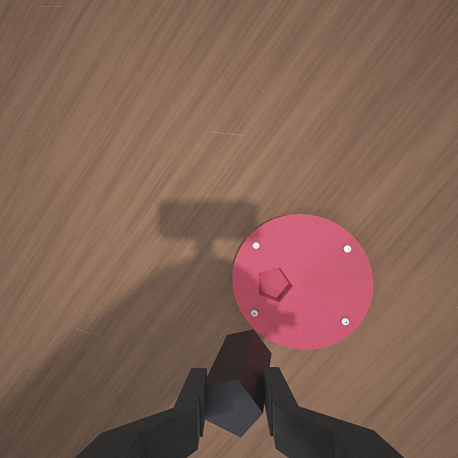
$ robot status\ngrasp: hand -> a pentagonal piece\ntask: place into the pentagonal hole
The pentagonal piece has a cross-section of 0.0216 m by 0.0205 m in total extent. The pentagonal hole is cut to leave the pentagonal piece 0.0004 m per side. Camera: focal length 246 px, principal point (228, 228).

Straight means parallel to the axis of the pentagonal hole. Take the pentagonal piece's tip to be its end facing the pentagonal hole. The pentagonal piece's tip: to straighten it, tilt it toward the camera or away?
Away, by 7°.
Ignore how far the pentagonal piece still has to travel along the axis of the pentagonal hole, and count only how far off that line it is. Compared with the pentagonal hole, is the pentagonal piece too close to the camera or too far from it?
Too far
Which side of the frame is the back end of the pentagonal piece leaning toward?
Left
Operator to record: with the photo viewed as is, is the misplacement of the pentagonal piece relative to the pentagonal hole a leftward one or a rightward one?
Leftward
